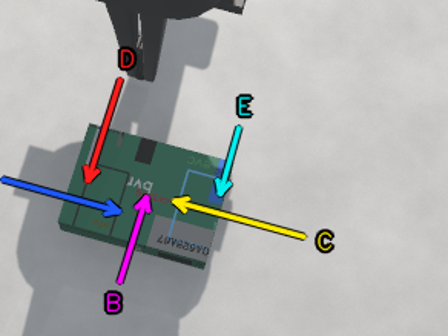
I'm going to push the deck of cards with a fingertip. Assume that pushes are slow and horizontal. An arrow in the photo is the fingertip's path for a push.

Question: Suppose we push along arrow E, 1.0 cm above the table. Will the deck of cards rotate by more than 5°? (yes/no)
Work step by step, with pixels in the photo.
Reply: The push goes from [238, 127] to [220, 193].
In the photo, it goes mostly down.
The center of mass is at [146, 196].
The push's line passes right of the center of mass.
Pushing down, right of the center of mass, turns it clockwise.
Answer: yes
